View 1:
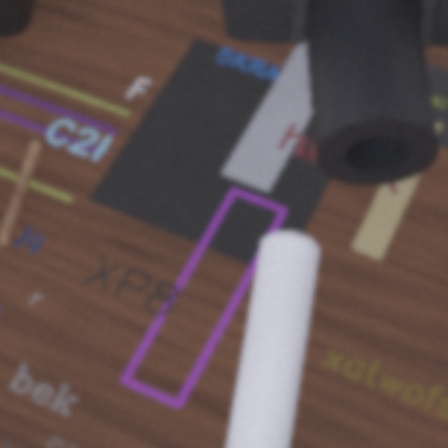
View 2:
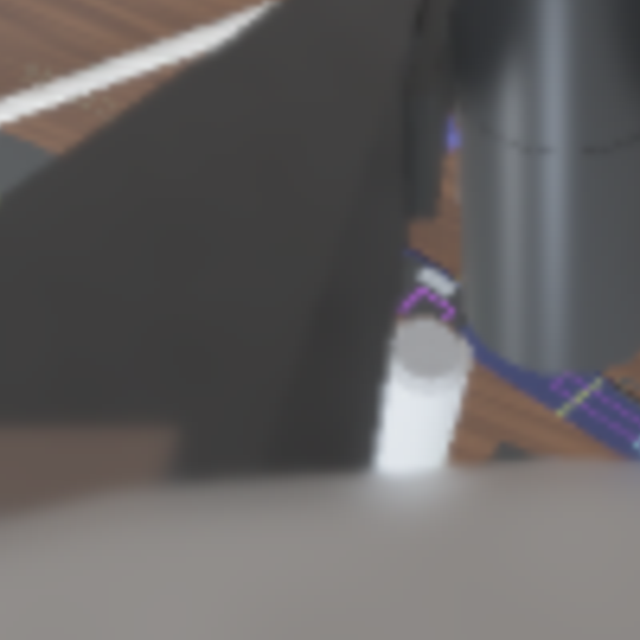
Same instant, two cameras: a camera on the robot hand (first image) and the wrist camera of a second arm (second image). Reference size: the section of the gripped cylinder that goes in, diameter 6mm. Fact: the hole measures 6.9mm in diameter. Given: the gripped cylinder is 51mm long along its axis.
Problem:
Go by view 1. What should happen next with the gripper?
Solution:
Swing the gripped cylinder's back end 12° right and 7° toward the camera, pivoting on its tip. Move the gripped cylinder 10 mm right and 1 mm toward the camera. Then push it straight in.
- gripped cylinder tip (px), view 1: (291, 239)
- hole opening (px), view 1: (377, 154)
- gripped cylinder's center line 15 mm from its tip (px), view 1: (268, 381)
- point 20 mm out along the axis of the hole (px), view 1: (395, 330)
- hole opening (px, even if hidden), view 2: (567, 293)
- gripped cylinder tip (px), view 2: (428, 349)
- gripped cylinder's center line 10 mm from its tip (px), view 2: (408, 427)
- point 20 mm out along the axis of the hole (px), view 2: (567, 497)
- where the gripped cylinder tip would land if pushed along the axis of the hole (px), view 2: (423, 258)
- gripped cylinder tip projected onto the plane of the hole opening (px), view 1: (287, 168)
